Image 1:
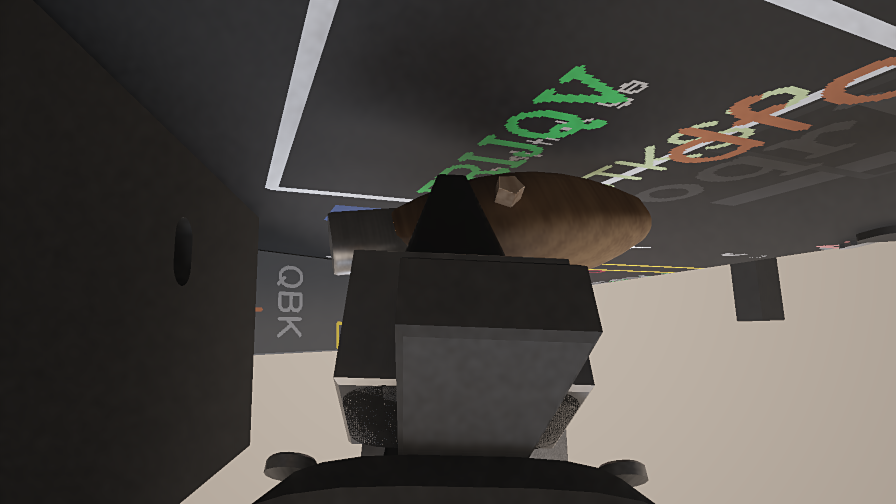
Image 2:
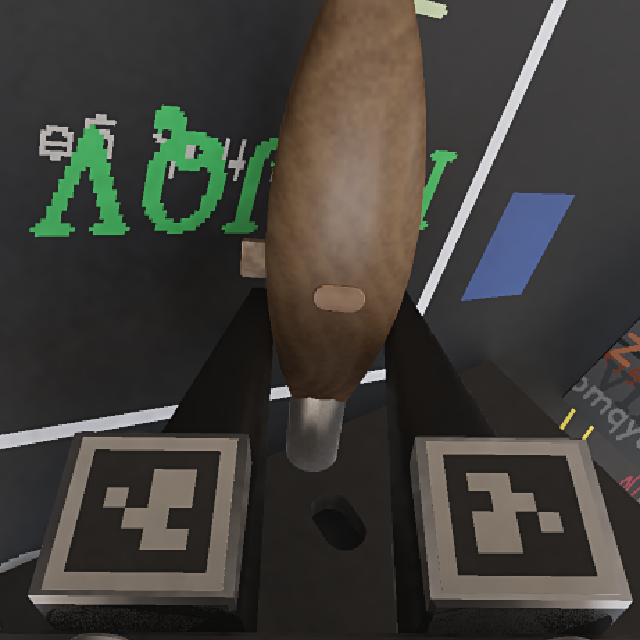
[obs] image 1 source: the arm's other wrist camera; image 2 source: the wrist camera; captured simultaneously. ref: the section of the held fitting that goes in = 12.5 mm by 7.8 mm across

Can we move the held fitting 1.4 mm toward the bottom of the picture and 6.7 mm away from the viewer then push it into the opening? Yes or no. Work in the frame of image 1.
No. Tilt the held fitting's tail end 5 degrees toward the bottom of the picture and 9 degrees toward the viewer, pivoting on its leading end. Turn it 31 degrees anticlockwise, as seen from its tail end. Then make that move, and guide it straight in.

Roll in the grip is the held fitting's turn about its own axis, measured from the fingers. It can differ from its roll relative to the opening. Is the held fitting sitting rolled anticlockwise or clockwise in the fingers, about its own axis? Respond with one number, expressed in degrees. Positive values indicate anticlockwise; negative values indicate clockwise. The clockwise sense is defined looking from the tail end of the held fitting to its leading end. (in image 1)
1
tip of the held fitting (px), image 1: (330, 243)
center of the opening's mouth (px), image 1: (183, 251)
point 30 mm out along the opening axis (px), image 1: (349, 251)
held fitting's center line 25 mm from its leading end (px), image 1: (463, 232)
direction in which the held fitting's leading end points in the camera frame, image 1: [-0.96, 0.09, -0.28]
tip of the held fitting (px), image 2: (311, 444)
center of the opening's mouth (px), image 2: (337, 520)
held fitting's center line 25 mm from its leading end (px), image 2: (329, 307)
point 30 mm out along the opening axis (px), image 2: (350, 417)
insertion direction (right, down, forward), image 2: [-0.06, 0.71, 0.70]
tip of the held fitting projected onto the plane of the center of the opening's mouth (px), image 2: (305, 535)
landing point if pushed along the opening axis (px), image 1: (167, 243)
